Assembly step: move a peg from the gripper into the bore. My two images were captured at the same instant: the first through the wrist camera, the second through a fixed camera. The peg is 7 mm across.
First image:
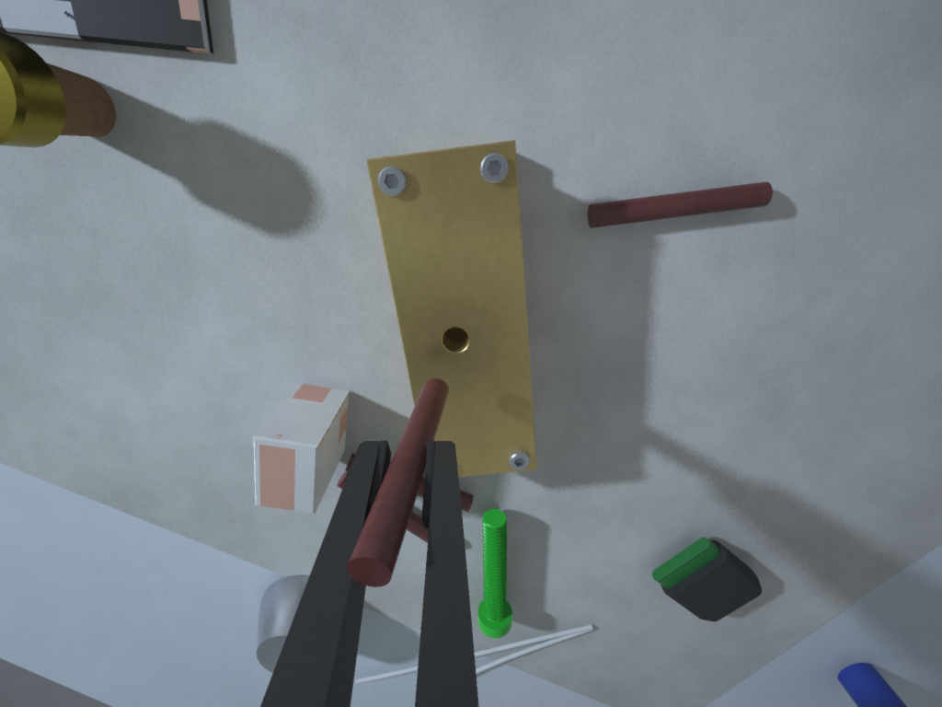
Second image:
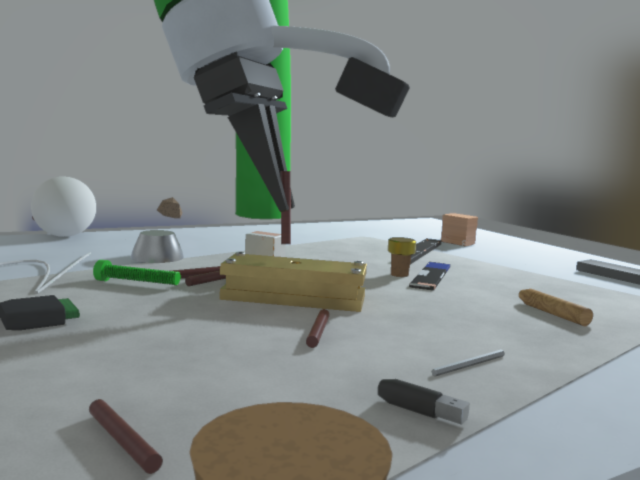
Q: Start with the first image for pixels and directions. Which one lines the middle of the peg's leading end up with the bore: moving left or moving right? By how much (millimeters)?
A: Right, 4 mm
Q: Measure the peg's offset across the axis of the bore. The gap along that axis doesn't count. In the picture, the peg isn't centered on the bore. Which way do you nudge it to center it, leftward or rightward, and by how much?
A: Rightward, 4 mm
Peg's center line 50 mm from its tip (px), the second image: (285, 172)
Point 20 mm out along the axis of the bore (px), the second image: (297, 234)
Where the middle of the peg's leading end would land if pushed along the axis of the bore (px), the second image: (285, 259)
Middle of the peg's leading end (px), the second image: (285, 244)
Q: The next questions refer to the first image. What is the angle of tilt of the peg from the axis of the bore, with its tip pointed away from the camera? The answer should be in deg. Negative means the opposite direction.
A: -6
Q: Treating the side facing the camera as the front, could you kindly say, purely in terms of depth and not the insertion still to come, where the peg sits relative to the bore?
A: Behind it
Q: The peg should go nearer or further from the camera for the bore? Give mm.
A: Nearer, 10 mm.
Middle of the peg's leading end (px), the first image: (436, 389)
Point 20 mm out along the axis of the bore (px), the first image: (452, 371)
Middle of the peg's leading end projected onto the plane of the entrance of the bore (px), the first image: (438, 371)
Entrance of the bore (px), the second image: (296, 262)
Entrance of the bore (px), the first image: (455, 340)
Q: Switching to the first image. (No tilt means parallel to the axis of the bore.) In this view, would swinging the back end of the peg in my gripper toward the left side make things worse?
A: Yes
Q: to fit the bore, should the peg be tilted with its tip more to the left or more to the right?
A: left
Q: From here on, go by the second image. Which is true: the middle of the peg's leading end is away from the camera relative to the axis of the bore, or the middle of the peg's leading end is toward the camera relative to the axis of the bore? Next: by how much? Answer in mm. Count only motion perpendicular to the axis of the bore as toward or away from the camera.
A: Away, 7 mm
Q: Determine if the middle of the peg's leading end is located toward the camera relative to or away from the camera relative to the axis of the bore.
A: Away
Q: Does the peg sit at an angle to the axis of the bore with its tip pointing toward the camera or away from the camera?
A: Toward
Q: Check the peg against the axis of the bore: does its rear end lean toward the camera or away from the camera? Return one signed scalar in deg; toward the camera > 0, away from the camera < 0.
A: -8
